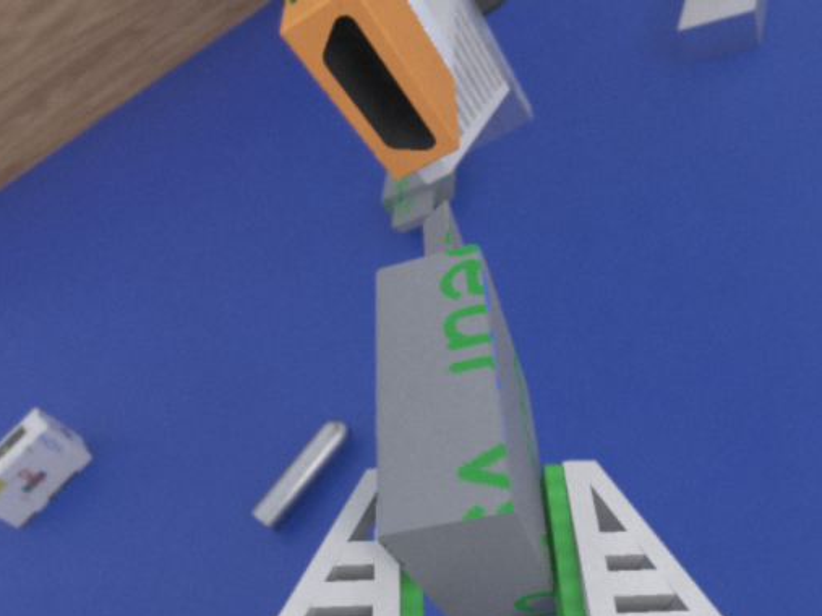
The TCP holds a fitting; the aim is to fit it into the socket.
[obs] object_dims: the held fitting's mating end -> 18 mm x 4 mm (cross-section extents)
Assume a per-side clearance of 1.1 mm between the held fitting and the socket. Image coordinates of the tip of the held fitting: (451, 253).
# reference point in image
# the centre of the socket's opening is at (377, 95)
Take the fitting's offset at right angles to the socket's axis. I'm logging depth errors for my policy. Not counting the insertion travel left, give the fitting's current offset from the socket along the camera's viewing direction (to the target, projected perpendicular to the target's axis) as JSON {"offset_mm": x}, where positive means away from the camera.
{"offset_mm": 15.8}
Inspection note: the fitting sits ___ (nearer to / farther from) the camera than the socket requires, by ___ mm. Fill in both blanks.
Farther from, 15.8 mm
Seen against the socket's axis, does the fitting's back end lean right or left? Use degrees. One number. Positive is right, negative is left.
+1
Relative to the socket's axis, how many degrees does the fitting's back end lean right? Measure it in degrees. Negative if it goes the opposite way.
+1
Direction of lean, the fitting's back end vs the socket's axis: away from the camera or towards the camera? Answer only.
towards
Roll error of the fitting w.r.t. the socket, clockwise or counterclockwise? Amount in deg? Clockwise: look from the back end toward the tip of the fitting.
13° clockwise
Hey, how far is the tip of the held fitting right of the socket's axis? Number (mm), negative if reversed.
+9.0
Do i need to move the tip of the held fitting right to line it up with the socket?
no
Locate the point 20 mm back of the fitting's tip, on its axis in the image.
(463, 371)
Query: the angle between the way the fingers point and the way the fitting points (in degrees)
2
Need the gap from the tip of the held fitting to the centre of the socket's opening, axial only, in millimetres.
11.4
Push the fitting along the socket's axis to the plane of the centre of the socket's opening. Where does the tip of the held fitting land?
(447, 196)
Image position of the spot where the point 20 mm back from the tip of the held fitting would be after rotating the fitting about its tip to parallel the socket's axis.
(459, 375)
